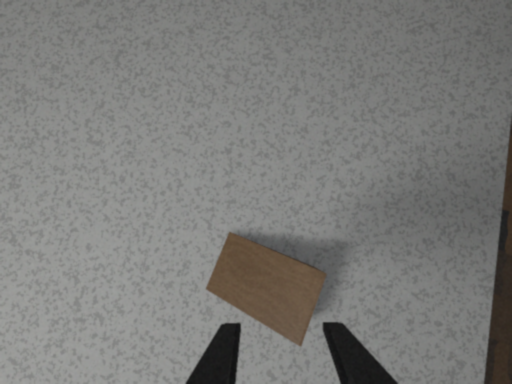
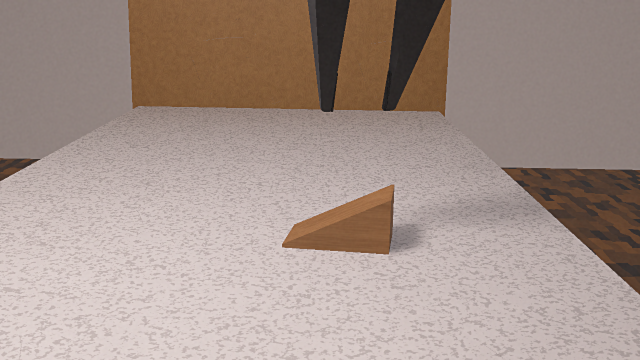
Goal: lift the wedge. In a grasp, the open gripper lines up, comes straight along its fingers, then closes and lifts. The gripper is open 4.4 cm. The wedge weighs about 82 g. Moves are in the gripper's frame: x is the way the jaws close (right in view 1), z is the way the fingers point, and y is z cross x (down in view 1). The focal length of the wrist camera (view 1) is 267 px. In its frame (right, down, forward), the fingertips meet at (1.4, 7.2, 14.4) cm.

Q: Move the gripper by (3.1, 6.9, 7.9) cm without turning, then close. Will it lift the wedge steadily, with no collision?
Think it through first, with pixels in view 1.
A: Open fingertips: (284, 334) and (334, 334)
Their height above the table: 1.9 cm
Way in: clear.
The fingers overlap it by 0.4 cm from their tips.
They only catch its edge, so the first finger pushes it aside.
Answer: No

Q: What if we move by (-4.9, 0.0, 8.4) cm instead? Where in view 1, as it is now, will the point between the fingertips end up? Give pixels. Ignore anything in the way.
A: (215, 259)

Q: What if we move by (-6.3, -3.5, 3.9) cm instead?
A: (181, 239)
